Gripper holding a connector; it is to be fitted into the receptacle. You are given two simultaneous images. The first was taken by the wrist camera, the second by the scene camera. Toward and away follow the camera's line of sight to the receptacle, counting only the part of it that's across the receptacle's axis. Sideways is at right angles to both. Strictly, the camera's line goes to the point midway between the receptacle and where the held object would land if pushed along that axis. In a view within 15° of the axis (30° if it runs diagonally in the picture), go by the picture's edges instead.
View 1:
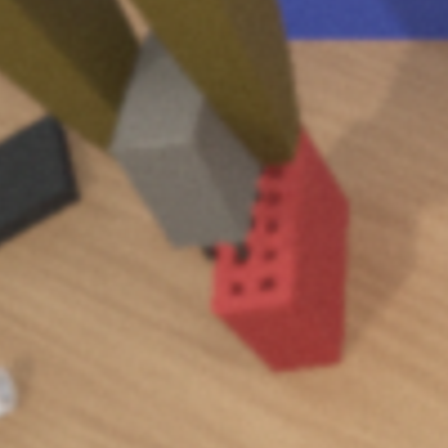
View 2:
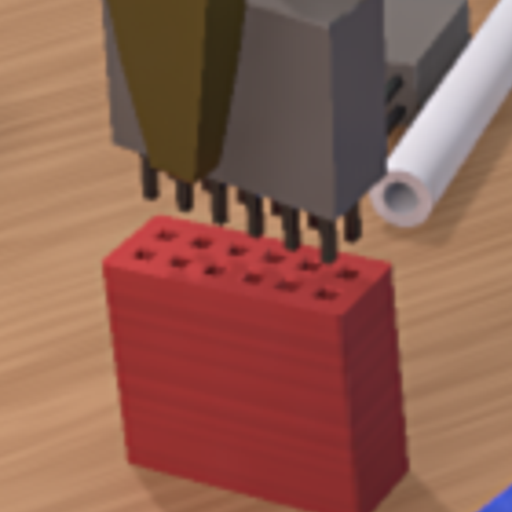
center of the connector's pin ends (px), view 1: (243, 187)
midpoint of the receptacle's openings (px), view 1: (256, 214)
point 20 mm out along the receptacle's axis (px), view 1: (210, 154)
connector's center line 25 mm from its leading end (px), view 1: (195, 90)
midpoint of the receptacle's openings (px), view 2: (244, 262)
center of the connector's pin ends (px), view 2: (250, 217)
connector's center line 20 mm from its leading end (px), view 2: (243, 73)
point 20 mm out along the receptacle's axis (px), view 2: (228, 113)
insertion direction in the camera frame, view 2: [0.11, 0.93, 0.36]
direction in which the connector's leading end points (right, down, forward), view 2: [0.06, 0.89, 0.46]
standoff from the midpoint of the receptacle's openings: 6.4 mm
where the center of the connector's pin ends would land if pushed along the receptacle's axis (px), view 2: (255, 265)
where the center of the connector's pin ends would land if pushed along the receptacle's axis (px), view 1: (257, 206)
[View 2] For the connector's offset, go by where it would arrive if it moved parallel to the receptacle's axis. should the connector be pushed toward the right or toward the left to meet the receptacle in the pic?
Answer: toward the left
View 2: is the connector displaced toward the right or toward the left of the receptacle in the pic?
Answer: toward the right
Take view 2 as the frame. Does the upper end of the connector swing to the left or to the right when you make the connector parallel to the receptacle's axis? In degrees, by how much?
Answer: left, 2.8 degrees
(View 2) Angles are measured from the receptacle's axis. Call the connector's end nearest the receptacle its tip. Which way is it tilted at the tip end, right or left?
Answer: left
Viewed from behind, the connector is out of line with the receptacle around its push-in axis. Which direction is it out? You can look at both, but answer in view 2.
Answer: Clockwise
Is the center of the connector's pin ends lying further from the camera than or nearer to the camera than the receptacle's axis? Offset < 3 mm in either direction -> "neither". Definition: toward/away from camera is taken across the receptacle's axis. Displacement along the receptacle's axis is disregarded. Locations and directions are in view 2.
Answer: neither
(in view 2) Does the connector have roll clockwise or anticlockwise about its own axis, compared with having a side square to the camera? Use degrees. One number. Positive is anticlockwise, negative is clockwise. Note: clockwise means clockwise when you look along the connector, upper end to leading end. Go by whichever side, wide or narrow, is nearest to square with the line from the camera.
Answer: -35.6
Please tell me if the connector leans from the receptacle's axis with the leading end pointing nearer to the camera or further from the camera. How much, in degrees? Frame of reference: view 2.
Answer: further, 6.2 degrees
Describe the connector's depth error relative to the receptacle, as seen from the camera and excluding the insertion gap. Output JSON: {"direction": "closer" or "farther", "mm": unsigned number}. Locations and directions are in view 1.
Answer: {"direction": "farther", "mm": 1.2}
